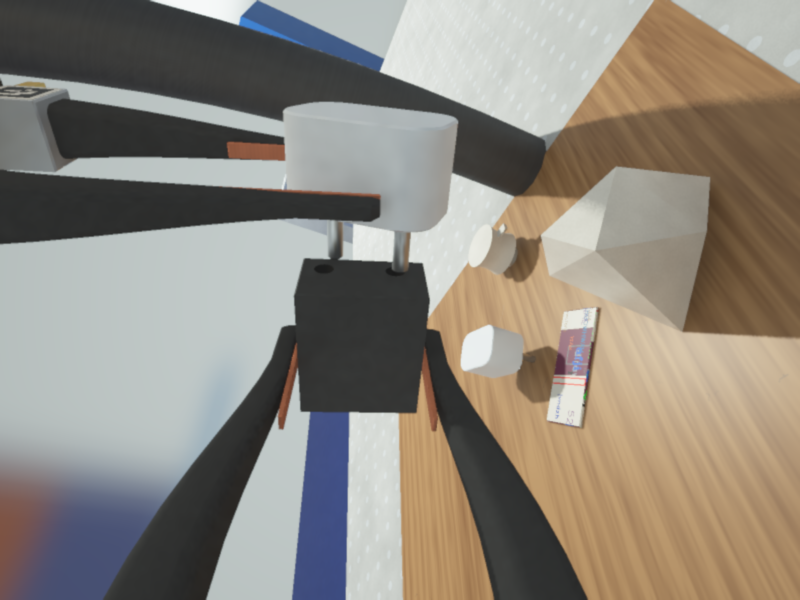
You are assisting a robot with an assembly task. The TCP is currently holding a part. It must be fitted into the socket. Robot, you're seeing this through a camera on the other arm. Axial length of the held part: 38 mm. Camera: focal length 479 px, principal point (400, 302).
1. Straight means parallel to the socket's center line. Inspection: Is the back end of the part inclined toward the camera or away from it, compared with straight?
The back end is inclined 3° away from the camera.
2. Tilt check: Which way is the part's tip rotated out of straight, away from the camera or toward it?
The tip is rotated 3° toward the camera.
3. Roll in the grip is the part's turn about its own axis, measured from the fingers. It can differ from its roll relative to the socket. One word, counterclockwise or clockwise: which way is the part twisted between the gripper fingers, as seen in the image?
clockwise
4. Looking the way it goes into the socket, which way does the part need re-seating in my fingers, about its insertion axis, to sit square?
Counterclockwise
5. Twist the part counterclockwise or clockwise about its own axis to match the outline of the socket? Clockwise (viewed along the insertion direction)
counterclockwise
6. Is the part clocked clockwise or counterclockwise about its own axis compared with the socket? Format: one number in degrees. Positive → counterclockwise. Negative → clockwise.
-22
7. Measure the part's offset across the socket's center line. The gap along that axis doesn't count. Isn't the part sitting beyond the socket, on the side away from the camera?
Yes
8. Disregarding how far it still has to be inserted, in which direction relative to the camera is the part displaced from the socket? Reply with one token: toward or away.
away
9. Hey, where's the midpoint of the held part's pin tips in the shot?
(367, 263)
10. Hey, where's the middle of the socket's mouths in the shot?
(359, 270)
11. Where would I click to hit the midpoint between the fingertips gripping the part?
(379, 178)
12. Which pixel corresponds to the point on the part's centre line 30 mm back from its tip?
(370, 150)
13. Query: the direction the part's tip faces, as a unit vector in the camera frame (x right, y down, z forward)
[-0.07, 0.87, 0.48]
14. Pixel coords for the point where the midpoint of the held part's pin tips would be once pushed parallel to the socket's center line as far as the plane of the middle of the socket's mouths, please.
(366, 265)
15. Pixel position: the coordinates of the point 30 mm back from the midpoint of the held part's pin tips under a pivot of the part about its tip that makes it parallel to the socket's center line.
(371, 152)
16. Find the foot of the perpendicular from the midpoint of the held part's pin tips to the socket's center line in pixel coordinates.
(359, 268)
